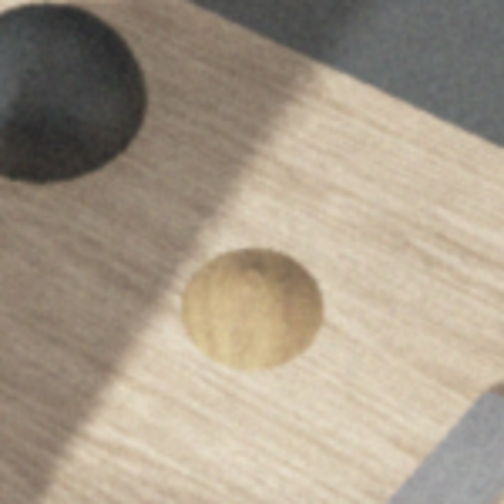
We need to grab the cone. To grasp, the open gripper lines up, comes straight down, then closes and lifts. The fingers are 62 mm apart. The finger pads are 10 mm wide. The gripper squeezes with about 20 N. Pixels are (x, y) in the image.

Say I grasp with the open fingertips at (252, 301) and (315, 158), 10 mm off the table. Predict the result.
A finger hits the cone on the way in.
